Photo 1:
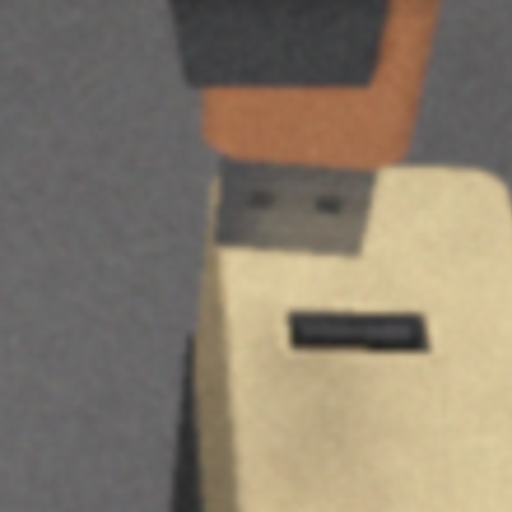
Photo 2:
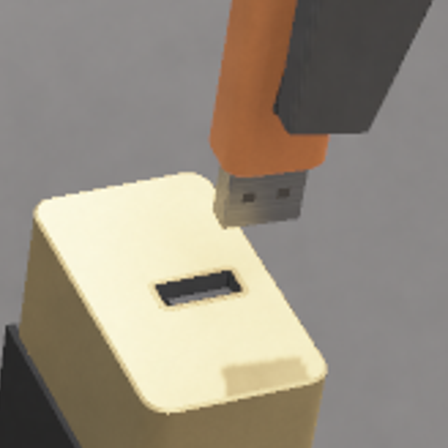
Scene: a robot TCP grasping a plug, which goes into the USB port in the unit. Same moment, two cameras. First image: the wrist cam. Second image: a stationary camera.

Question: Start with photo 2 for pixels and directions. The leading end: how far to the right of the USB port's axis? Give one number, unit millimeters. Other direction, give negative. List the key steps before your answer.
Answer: Leading end at [255, 215], USB port at [198, 288]
Gap along the axis ≈ 11.9 mm
Pushed straight in, it lands at [244, 276]
Its miss has a component of 43.7 px right
Scale that way ≈ 6.89 px/mm
Offset = 43.7 / 6.89 = 6.3 mm
So: 6.3

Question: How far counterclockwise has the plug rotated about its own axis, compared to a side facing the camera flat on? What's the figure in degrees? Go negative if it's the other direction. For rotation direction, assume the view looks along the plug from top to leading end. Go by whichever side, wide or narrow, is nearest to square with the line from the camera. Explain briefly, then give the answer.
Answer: Across its leading end, its midline runs from [216, 220] to [294, 209]
Square to the camera, that would run from [214, 207] to [296, 222]
So it's rolled about 26° counterclockwise
So: 26

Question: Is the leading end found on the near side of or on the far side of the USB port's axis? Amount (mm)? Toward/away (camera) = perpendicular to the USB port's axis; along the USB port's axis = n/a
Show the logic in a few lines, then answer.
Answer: Photo 2: leading end at [255, 215], USB port at [198, 288]
Photo 1: leading end at [287, 235], USB port at [358, 331]
Let g be the gap along the axis, d the offset away from photo 2's camera, and s the offset to the right in photo 2
s ≈ 6.3 mm
In photo 2 it looks 11.7 mm out along the axis: 0.75 g + 0.66 d = 11.7
In photo 1 it looks 6.5 mm out along the axis: 0.7 g - 0.69 d + 0.19 s = 6.5
Solving: g = 11.8 mm, d = 4.3 mm
So: 4.3 mm to the far side

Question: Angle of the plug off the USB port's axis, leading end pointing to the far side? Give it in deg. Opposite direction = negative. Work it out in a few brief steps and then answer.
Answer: If it were straight, the plug would be seen about 50° from end-on
It's seen about 50° from end-on
Its top leans 50 - 50 = 0°
So: 0
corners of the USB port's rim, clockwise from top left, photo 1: [285, 309], [425, 312], [432, 354], [290, 351]
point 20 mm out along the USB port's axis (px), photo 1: [394, 159]
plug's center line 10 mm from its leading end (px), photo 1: [301, 142]
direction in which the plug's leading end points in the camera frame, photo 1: [-0.11, 0.58, 0.81]
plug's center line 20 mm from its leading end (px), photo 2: [274, 108]
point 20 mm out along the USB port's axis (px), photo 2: [215, 184]
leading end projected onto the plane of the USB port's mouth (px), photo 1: [271, 334]
